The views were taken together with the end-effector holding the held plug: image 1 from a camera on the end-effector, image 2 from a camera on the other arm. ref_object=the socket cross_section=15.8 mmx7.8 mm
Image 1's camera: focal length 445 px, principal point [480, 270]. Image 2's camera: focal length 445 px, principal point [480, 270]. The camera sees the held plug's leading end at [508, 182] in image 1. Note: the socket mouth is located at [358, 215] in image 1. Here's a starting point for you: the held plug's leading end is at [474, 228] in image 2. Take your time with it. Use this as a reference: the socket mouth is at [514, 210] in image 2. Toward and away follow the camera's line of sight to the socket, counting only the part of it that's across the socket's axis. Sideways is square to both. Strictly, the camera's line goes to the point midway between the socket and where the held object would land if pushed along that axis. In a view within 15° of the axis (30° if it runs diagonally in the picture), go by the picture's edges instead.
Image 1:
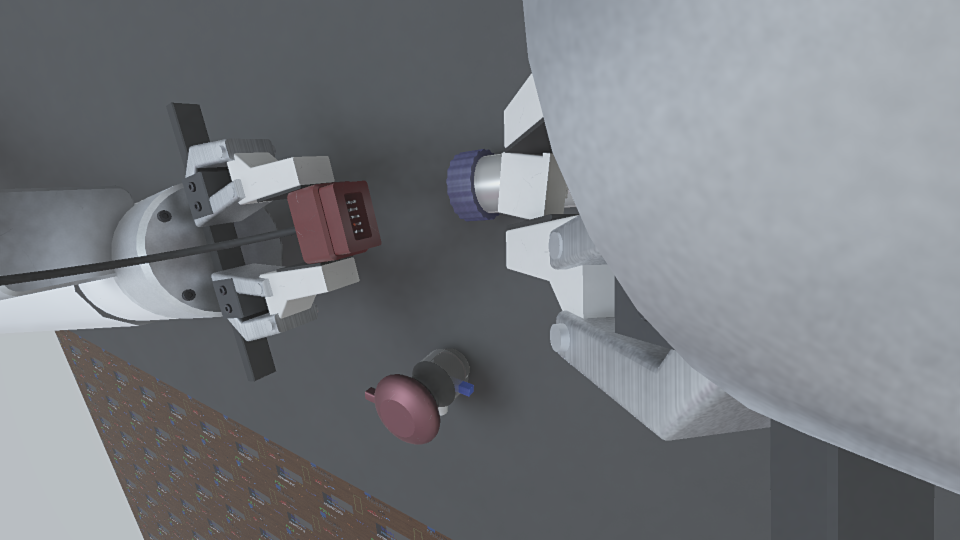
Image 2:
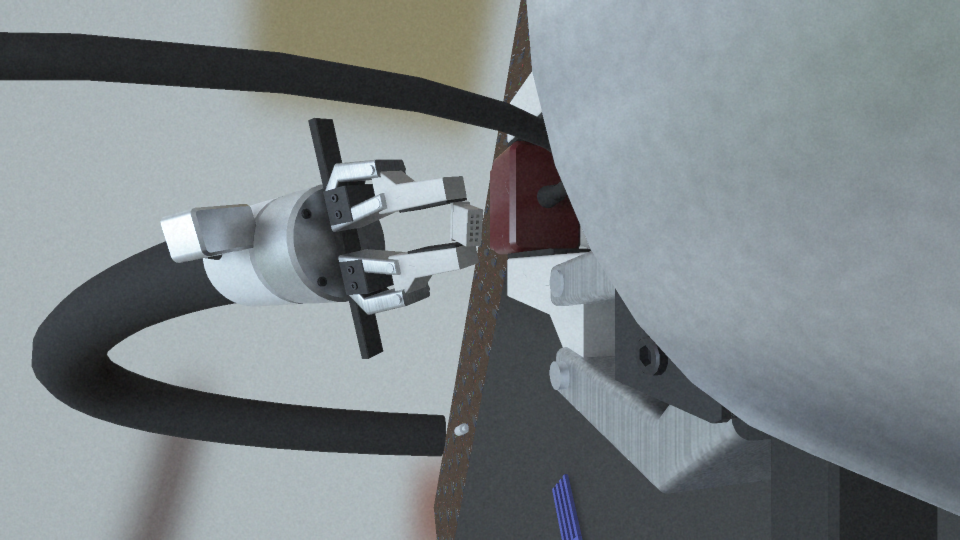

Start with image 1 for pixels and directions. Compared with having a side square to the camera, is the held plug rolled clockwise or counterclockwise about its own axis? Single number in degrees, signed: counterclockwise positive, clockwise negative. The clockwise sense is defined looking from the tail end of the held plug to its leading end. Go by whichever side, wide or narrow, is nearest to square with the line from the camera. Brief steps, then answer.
Across its leading end, its midline runs from [506, 211] to [511, 152]
Square to the camera, that would run from [503, 211] to [513, 152]
So it's rolled about 8° counterclockwise
So: +8
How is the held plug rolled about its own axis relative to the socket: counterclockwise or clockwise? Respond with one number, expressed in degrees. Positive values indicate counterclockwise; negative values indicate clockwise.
-3
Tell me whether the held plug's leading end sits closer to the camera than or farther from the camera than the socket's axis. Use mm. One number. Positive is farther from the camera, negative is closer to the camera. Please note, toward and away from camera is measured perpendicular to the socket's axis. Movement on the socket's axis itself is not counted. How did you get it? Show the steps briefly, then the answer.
Image 1: leading end at [508, 182], socket at [358, 215]
Image 2: leading end at [474, 228], socket at [514, 210]
Let g be the gap along the axis, d the offset away from image 1's camera, and s the offset downward in image 1
s ≈ 0.3 mm
In image 1 it looks 39.7 mm out along the axis: 0.66 g + 0.75 d = 39.7
In image 2 it looks 18.0 mm out along the axis: 0.34 g - 0.85 d - 0.4 s = 18.0
Solving: g = 58.0 mm, d = 1.9 mm
So: +1.9
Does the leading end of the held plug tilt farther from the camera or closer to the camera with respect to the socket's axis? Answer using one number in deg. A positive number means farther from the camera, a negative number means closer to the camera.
+15
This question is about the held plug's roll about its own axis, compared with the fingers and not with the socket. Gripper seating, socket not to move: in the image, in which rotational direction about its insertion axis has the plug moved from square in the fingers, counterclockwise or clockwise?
Counterclockwise
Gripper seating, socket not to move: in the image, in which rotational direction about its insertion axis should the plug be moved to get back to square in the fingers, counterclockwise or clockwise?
Clockwise
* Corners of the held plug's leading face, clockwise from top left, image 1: [501, 151], [520, 152], [515, 210], [496, 212]
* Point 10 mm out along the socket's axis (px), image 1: [379, 211]
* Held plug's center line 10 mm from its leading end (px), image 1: [538, 187]
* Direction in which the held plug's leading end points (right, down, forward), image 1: [-0.69, -0.25, 0.68]
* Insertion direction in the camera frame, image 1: [-0.82, 0.08, 0.57]
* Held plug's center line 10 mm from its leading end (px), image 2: [464, 223]
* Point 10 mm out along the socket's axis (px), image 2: [504, 214]
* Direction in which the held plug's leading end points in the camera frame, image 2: [0.45, 0.29, -0.84]
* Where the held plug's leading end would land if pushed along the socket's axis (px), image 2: [520, 209]
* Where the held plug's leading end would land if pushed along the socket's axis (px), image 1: [362, 215]
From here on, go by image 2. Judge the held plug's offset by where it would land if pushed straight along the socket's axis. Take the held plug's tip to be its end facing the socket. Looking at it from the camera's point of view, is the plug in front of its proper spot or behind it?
behind
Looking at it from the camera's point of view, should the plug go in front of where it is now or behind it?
front
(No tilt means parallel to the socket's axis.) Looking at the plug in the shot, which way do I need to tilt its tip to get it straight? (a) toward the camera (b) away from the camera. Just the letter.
a
